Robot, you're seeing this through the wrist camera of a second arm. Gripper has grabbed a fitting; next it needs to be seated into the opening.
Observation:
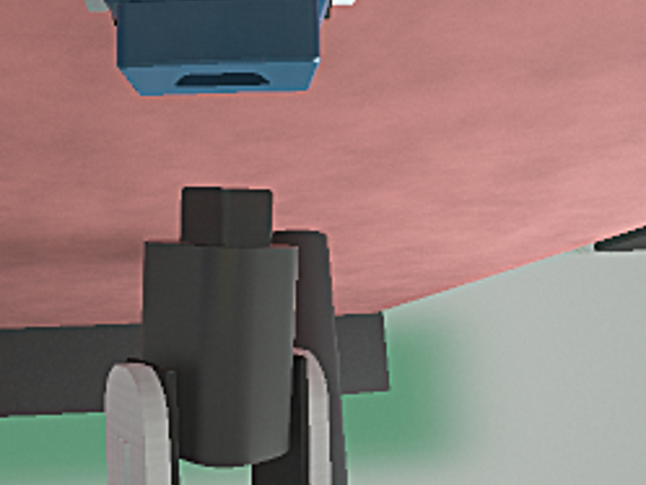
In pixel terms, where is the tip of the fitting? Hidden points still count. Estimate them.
(222, 188)
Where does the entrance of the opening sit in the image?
(221, 79)
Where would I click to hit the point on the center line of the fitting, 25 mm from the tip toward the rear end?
(214, 407)
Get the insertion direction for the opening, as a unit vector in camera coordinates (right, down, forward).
[-0.03, -1.00, -0.07]
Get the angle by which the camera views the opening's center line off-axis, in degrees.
79°
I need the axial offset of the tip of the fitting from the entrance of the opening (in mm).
12.8 mm
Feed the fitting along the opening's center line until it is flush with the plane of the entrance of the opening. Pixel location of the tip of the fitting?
(219, 75)
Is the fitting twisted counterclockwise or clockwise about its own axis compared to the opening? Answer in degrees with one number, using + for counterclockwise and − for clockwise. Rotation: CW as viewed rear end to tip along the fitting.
43
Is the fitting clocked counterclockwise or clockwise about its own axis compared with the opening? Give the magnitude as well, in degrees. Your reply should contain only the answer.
Counterclockwise, 43°
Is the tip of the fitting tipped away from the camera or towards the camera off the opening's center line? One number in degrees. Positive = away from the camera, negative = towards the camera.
-2
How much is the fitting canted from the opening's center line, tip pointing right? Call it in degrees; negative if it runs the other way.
4
